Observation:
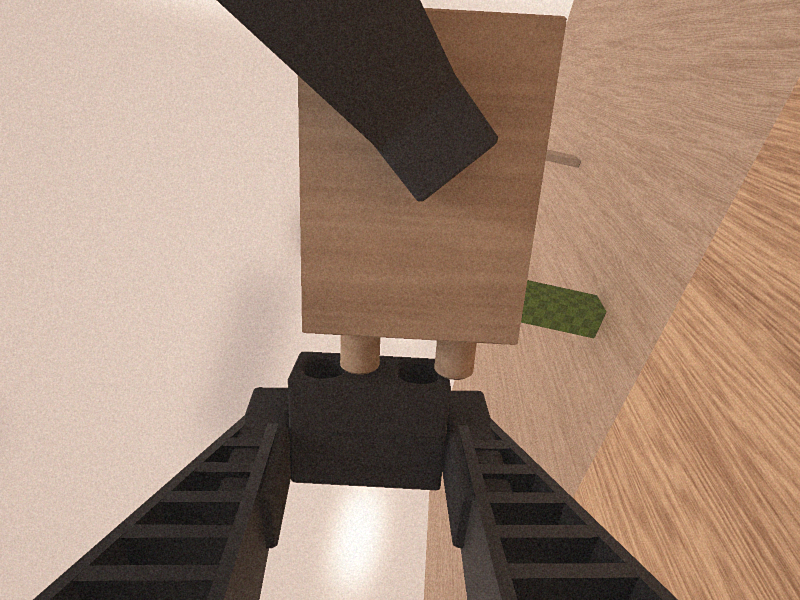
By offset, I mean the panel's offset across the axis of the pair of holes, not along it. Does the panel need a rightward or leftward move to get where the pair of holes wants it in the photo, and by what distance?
Leftward, 7 mm

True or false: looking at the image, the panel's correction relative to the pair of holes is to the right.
False
